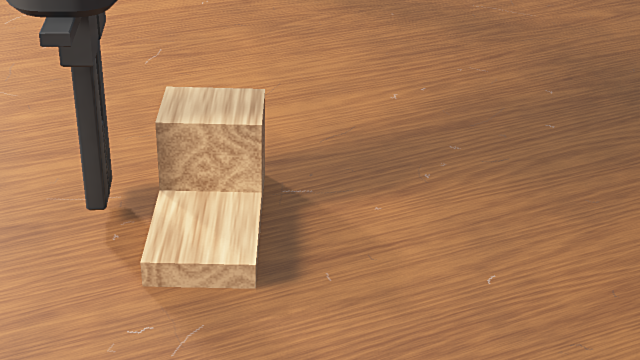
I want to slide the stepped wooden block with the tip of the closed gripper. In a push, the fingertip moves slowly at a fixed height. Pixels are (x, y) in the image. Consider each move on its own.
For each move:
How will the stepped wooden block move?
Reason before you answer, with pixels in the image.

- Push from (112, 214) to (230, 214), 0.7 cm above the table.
Center of mass: (211, 173)
Looking along the push, its line passes 1.8 cm right of the center of mass.
Pushing on the right turns it counterclockwise.
Answer: It slides, and turns counterclockwise by about 25° (seen from above).

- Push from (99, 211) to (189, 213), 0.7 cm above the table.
Center of mass: (211, 173)
Looking along the push, its line passes 1.6 cm right of the center of mass.
Pushing on the right turns it counterclockwise.
Answer: It slides, and turns counterclockwise by about 10° (seen from above).
